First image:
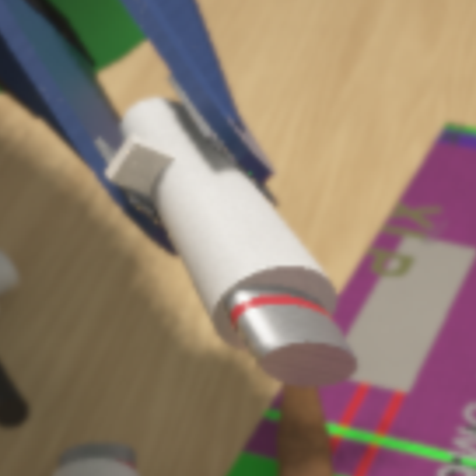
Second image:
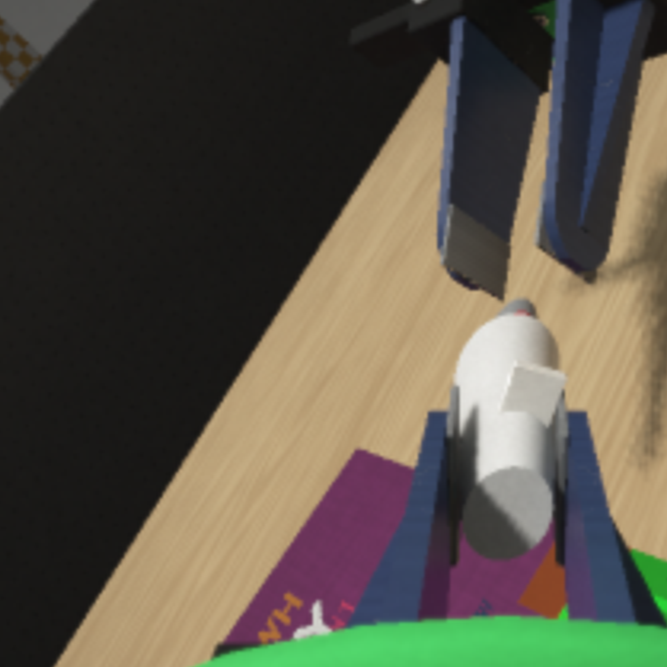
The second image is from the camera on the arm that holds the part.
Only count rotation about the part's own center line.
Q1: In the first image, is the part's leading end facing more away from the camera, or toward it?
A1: toward
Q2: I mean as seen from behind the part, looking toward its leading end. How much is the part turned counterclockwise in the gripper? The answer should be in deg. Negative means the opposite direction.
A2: -17
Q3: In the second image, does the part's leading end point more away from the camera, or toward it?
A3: away
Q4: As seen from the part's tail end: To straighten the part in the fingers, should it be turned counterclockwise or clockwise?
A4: counterclockwise
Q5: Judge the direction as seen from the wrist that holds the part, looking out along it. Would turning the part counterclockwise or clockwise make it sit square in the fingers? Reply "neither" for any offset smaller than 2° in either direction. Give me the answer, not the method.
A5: counterclockwise
